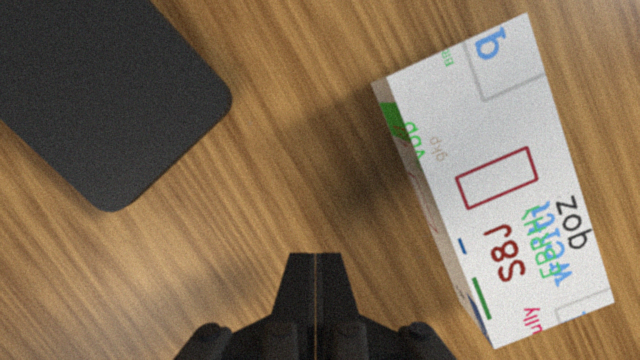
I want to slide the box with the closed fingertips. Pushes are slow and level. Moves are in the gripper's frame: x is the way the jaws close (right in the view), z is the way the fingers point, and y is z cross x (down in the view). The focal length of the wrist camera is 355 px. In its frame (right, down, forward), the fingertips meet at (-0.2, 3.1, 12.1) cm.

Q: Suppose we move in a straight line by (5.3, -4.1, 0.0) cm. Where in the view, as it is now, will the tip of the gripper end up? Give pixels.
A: (481, 152)

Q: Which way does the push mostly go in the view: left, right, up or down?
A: right

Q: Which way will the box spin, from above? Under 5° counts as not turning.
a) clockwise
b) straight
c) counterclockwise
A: a

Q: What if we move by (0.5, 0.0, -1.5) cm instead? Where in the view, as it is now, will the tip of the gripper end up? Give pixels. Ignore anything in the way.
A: (331, 295)
